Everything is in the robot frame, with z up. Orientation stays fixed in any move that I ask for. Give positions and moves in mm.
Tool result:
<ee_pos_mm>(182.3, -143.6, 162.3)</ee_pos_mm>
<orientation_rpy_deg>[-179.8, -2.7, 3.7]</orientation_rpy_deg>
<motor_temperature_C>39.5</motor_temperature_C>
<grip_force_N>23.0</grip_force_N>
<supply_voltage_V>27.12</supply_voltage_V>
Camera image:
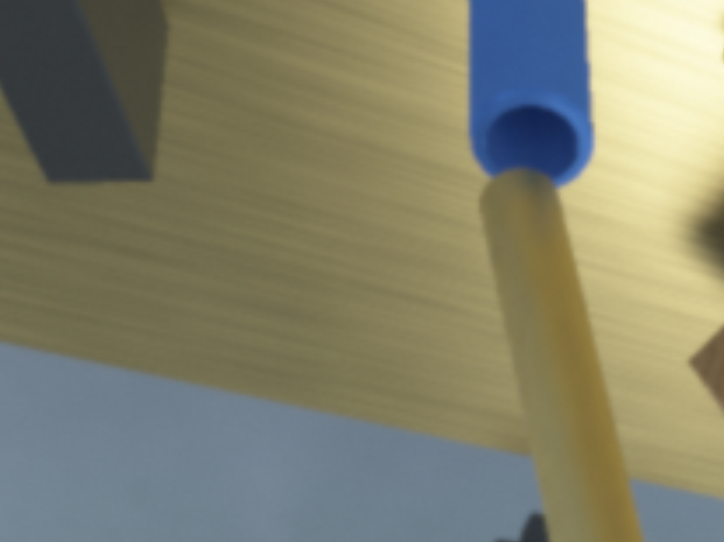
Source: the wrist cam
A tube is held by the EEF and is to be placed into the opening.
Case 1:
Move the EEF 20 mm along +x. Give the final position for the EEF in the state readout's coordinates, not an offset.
(202.3, -143.6, 162.3)
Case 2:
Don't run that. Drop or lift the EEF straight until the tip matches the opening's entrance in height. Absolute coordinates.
(182.3, -143.6, 159.1)
